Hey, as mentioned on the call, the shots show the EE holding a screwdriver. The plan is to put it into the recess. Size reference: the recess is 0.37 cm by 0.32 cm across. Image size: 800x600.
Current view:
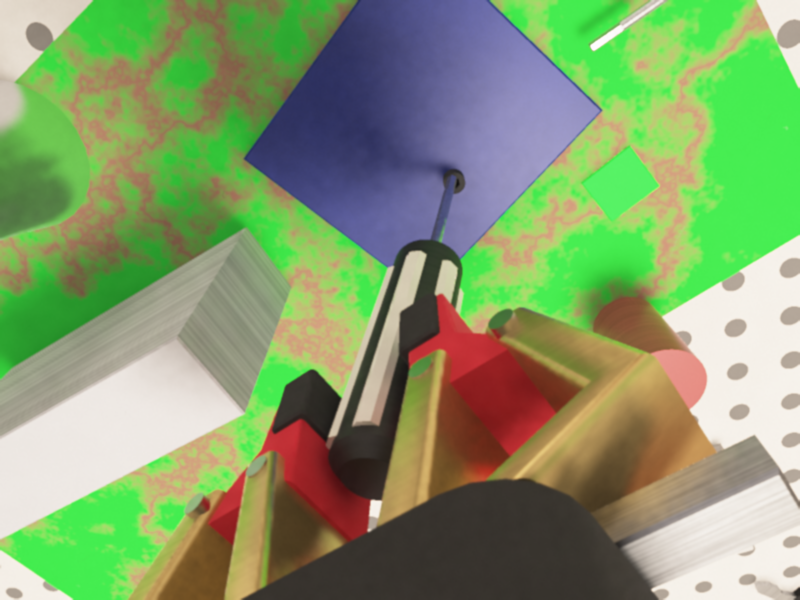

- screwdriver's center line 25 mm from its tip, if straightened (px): (457, 203)
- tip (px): (452, 178)
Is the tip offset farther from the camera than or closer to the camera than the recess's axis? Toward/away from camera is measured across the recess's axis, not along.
closer
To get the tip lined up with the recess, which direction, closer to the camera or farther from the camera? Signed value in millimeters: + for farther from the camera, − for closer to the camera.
2
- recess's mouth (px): (454, 183)
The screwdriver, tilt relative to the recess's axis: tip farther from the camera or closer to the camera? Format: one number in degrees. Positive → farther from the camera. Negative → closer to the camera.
-8
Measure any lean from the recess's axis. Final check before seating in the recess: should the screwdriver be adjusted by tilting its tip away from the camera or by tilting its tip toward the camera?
It should be adjusted by tilting its tip 8° away from the camera.
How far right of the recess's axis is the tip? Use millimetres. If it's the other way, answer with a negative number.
0
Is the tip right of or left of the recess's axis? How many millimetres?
0 mm
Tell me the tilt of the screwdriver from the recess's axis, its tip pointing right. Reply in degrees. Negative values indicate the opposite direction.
12
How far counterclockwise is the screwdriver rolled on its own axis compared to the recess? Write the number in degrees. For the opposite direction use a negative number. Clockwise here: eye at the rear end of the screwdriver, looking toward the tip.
-14
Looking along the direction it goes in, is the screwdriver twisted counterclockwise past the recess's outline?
No.
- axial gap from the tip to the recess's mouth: 2 mm
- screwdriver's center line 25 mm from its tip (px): (442, 217)
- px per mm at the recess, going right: 3.0
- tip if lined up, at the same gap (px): (454, 185)
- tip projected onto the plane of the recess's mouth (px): (451, 177)
